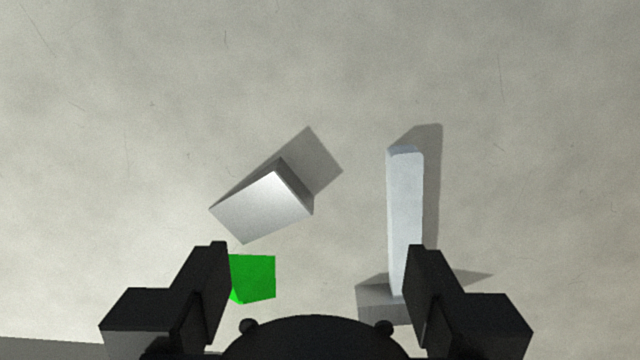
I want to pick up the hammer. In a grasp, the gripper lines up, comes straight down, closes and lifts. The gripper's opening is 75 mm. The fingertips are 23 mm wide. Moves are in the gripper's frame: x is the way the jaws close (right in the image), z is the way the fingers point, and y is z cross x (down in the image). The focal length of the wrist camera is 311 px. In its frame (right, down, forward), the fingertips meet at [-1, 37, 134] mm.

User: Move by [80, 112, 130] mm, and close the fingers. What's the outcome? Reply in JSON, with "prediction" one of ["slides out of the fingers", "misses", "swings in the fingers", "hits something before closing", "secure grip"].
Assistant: {"prediction": "secure grip"}

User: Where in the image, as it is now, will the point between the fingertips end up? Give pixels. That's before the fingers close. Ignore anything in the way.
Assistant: [401, 273]

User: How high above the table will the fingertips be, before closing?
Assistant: 12 mm

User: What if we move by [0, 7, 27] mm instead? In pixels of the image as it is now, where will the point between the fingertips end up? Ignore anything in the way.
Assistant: [317, 242]

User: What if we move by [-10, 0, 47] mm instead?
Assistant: [300, 212]

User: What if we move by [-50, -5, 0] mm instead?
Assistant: [199, 255]

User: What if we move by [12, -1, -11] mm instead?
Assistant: [346, 284]
